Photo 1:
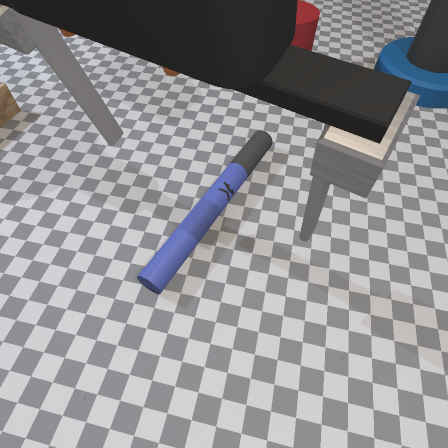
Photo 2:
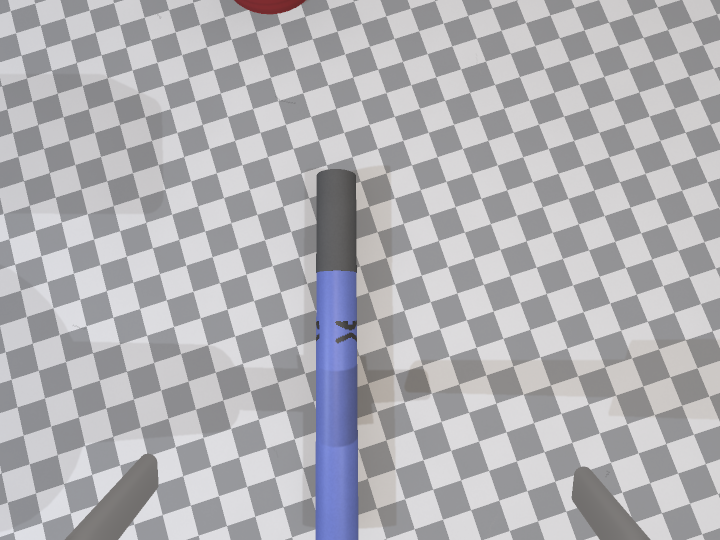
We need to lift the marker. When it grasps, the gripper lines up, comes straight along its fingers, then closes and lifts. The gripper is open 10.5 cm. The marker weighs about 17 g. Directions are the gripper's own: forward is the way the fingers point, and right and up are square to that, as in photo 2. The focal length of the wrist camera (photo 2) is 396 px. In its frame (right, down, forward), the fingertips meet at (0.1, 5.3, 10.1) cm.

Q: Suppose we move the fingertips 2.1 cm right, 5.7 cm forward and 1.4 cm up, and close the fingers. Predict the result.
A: It's held firmly, and lifts cleanly.

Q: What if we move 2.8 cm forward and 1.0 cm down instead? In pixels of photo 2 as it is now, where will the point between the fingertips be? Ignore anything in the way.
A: (363, 448)

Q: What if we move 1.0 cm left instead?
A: (324, 475)
